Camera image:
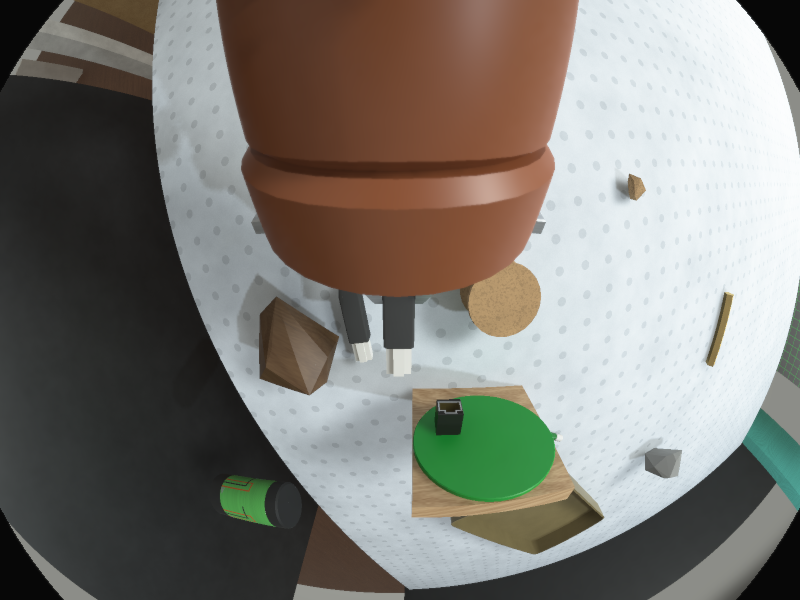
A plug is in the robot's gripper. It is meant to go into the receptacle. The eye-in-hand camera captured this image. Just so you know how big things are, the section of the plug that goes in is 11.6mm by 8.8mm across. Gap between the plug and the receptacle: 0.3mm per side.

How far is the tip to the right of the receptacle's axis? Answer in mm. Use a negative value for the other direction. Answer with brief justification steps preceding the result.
Tip at [398, 370], receptacle at [449, 406]
Gap along the axis ≈ 33.9 mm
Pushed straight in, it lands at [399, 421]
Its miss has a component of 49.8 px to the left
Scale that way ≈ 1.77 px/mm
Offset = 49.8 / 1.77 = 28.1 mm
Answer: -28.1

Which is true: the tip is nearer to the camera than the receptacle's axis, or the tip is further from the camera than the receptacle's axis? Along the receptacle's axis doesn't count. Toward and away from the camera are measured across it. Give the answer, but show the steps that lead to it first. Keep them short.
Tip at [398, 370], receptacle at [449, 406]
Gap along the axis ≈ 33.9 mm
Pushed straight in, it lands at [399, 421]
Its miss has a component of 17.8 px nearer to the camera
Scale that way ≈ 1.14 px/mm
Offset = 17.8 / 1.14 = 15.6 mm
Answer: Nearer

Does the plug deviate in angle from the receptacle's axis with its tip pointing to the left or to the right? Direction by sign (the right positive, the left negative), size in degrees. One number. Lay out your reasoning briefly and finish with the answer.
Tip at [398, 370]
30 mm back along its center line: [398, 312]
If it were straight, that would be at [398, 312]
The difference has a component of 0.0 px to the left
At about 2.26 px/mm, that's 0.0 / 2.26 = 0.0 mm
Its back end leans asin(0.0 / 30) = 0° that way
Answer: 0

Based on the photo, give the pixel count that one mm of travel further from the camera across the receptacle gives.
1.1

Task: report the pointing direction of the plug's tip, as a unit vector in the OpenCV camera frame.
[0.00, 0.95, 0.32]
